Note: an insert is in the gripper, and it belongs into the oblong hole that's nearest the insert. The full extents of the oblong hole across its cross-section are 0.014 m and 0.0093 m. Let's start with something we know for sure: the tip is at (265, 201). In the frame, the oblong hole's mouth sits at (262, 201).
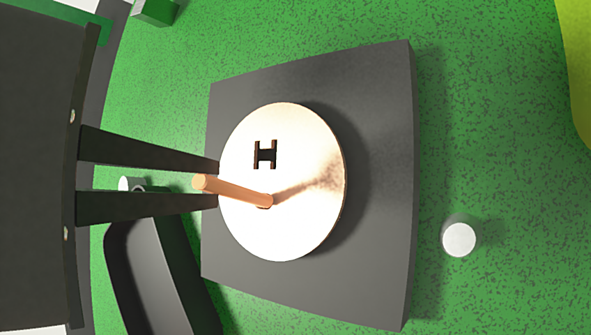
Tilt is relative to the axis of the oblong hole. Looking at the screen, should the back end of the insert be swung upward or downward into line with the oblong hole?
downward

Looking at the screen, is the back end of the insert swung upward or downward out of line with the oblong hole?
upward

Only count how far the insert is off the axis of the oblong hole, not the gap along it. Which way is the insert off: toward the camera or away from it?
Toward the camera, 4.0 mm.

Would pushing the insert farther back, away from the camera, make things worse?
No

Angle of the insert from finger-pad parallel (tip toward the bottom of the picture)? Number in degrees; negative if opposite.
11.4
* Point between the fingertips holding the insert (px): (216, 184)
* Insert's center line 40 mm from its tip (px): (213, 185)
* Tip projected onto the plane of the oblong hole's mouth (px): (268, 201)
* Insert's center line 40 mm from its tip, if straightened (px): (213, 202)
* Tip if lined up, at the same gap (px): (260, 201)
